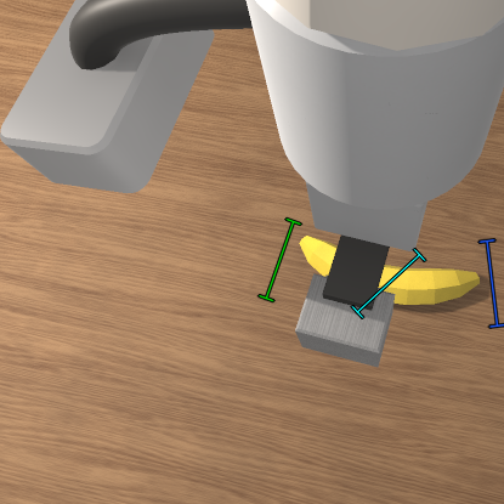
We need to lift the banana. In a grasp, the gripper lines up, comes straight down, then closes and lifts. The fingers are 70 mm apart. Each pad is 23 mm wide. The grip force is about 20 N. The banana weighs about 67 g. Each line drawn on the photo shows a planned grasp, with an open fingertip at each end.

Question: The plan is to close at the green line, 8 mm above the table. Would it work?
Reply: No
